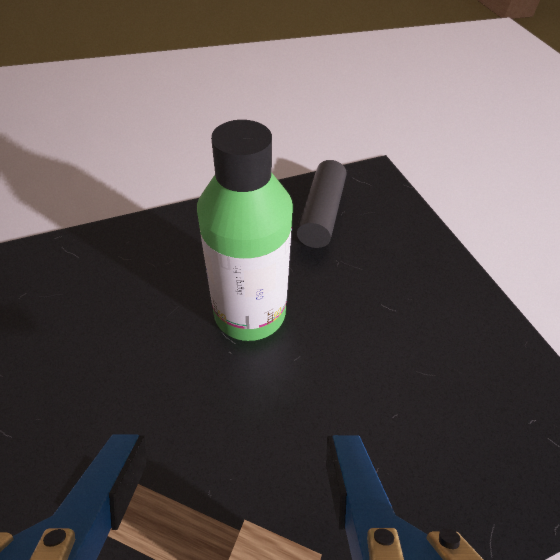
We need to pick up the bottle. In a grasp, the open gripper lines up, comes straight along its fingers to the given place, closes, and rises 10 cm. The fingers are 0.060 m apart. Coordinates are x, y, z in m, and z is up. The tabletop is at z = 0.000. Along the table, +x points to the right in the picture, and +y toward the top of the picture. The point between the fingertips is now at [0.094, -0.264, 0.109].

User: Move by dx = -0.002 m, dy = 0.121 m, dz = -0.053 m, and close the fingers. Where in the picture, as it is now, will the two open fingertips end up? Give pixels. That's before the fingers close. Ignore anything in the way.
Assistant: [198, 269] and [299, 270]

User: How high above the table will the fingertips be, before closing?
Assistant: 0.056 m

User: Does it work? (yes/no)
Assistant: yes

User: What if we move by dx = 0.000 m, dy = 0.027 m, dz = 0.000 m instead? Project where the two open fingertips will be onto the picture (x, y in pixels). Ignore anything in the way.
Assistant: [159, 375] and [321, 377]

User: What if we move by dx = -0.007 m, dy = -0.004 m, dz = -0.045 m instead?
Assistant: [150, 496] and [298, 496]

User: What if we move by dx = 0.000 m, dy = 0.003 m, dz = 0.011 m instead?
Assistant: [140, 428] and [329, 428]

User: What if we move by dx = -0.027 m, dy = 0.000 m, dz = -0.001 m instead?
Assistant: [63, 450] and [245, 450]

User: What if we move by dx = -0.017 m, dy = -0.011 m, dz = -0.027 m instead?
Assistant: [109, 504] and [275, 504]

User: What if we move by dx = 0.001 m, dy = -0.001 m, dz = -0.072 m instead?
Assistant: [180, 502] and [311, 502]

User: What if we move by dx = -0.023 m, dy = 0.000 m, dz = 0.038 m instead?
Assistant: [26, 404] and [254, 405]
